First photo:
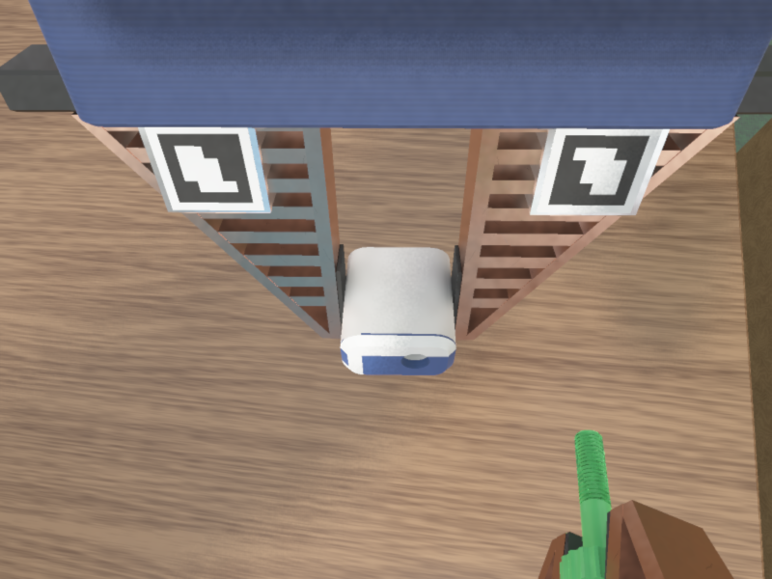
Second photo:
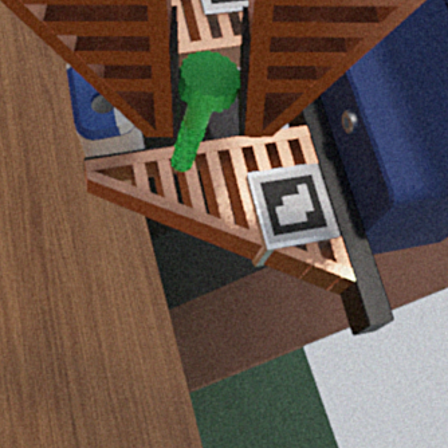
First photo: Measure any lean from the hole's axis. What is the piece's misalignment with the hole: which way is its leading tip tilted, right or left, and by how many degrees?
Right, 8 degrees

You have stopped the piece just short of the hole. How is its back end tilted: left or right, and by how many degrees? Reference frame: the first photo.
Left, 8°

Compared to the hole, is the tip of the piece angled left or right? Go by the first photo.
Right.

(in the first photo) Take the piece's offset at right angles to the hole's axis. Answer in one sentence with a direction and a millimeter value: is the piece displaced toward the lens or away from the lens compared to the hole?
It is displaced 7 mm toward the lens.

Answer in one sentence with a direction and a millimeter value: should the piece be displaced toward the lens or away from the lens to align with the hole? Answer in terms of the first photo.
It should be displaced 7 mm away from the lens.

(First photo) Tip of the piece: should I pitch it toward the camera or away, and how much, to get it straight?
Toward, 18°

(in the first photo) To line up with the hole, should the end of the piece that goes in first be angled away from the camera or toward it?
toward

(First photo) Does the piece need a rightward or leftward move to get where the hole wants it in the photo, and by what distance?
Leftward, 27 mm
